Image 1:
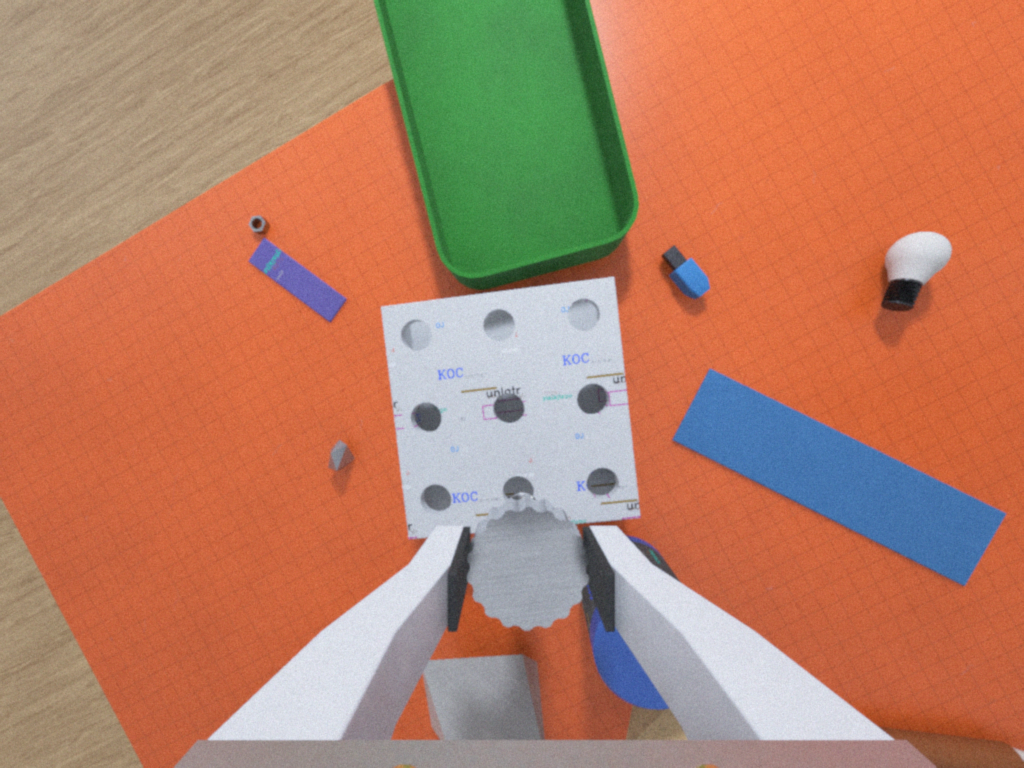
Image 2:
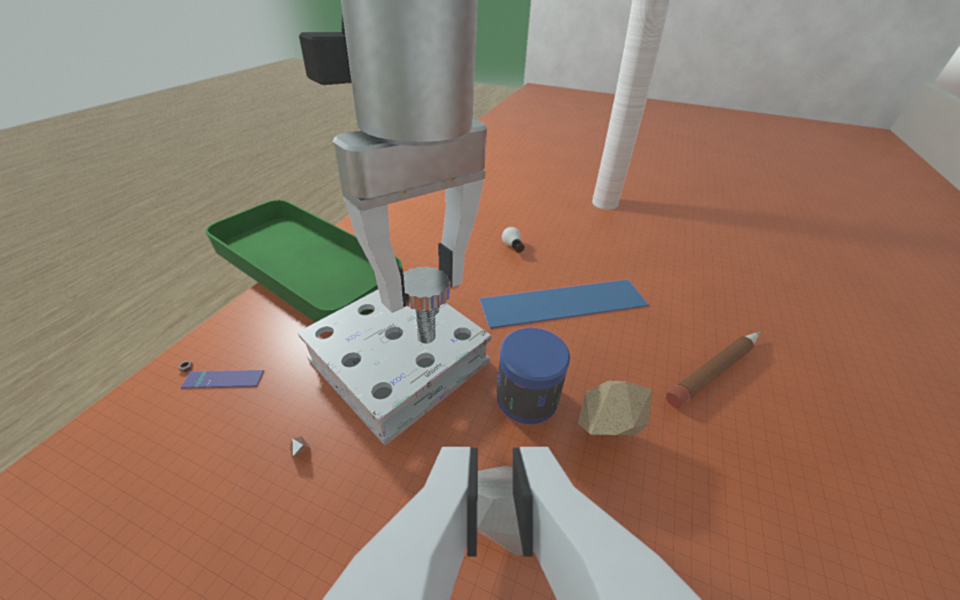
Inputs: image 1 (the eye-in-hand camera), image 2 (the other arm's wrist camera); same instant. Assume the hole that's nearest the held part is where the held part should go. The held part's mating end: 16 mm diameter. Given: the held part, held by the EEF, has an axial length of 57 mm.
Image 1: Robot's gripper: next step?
Swing the held part's rear end 3° to the left, pivoting on its tip. Shift the held part 3.1 mm to the left. Then slide it straight in.
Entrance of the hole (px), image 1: (518, 491)
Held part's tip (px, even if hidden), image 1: (522, 508)
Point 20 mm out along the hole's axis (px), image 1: (516, 504)
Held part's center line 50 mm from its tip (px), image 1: (527, 559)
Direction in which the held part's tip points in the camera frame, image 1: [0.00, 0.00, 1.00]
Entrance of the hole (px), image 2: (425, 360)
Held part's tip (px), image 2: (426, 337)
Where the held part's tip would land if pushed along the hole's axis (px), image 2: (428, 358)
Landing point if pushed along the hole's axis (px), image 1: (524, 491)
